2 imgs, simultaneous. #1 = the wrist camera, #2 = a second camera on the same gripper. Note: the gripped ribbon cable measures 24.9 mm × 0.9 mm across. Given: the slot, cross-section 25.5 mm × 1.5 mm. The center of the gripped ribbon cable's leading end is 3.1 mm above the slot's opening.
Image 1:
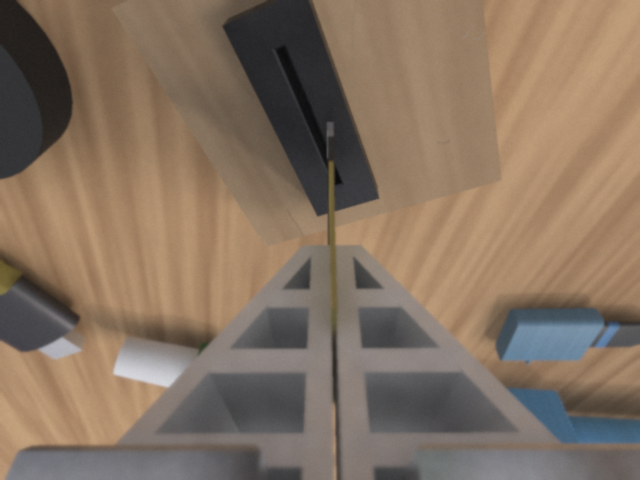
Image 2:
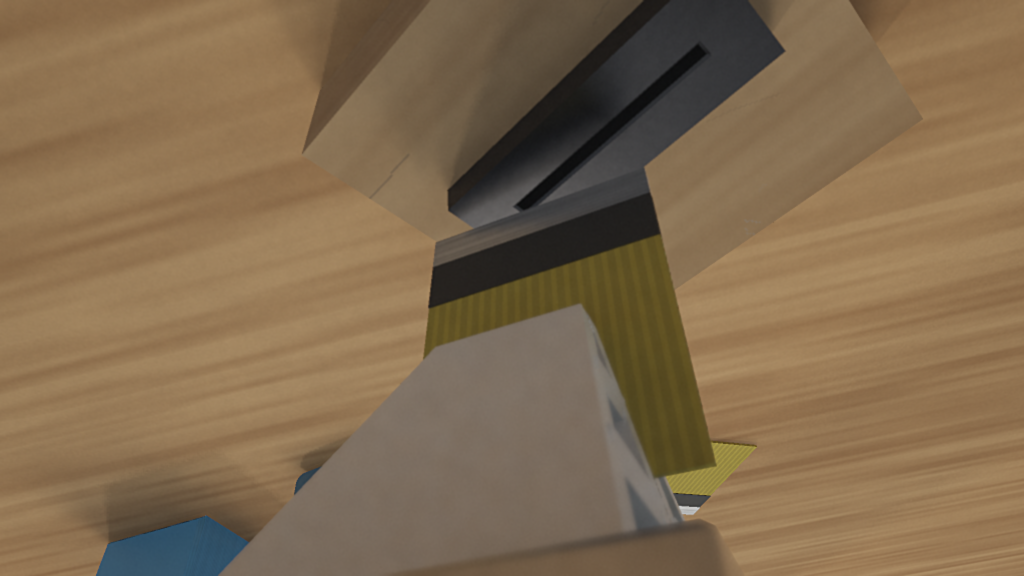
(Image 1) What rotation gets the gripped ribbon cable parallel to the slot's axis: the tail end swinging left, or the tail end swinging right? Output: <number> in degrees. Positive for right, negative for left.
-1.3
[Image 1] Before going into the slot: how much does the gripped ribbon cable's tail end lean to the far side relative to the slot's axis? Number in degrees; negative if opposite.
+5.8
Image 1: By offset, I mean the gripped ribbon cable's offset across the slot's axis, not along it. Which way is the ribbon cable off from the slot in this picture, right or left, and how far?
Right, 3.5 mm
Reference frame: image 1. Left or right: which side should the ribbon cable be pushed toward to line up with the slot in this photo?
left
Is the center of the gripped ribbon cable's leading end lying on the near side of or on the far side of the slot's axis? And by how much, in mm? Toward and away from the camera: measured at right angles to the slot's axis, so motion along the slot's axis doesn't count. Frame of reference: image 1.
9.6 mm to the far side
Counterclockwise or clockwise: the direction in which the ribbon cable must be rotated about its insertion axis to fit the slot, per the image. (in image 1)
counterclockwise
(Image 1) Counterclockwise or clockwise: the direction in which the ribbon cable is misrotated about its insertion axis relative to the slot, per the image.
clockwise
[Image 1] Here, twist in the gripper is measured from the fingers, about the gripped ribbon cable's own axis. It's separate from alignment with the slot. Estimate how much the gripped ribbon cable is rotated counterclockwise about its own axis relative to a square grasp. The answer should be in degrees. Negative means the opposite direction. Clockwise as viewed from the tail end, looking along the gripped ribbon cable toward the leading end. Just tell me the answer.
0.0
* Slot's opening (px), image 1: (312, 124)
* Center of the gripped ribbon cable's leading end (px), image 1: (330, 185)
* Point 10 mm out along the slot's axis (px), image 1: (309, 155)
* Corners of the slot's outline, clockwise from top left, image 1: (274, 50), (284, 46), (341, 184), (334, 186)
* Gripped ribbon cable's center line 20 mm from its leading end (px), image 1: (331, 276)
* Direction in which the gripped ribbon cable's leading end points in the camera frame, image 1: [0.00, -0.73, 0.68]
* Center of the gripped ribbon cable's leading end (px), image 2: (535, 209)
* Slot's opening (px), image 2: (604, 136)
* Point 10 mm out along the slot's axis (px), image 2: (624, 191)
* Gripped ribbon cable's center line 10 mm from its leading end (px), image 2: (538, 275)
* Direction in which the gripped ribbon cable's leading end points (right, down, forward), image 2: [0.00, -0.73, 0.68]
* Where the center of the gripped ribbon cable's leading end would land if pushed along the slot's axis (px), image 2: (532, 193)
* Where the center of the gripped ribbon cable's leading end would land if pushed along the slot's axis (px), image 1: (330, 175)
